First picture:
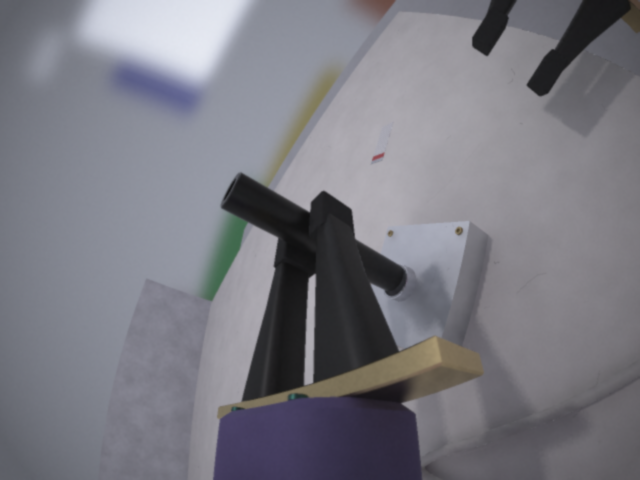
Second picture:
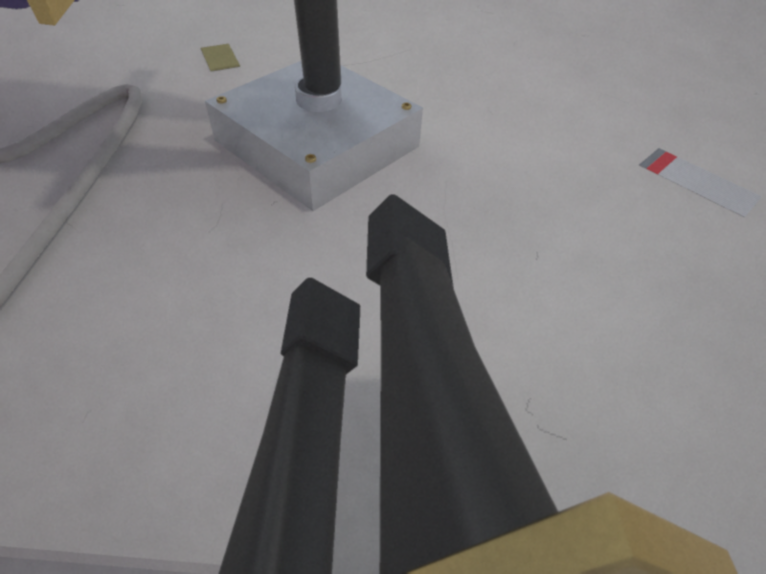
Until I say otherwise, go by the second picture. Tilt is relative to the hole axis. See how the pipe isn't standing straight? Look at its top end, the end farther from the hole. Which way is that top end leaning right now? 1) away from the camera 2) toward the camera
2
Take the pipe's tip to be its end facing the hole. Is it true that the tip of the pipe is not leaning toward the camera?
Yes
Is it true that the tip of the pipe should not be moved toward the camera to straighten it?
No
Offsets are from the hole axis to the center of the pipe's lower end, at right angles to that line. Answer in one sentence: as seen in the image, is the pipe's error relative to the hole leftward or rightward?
Its error is rightward.
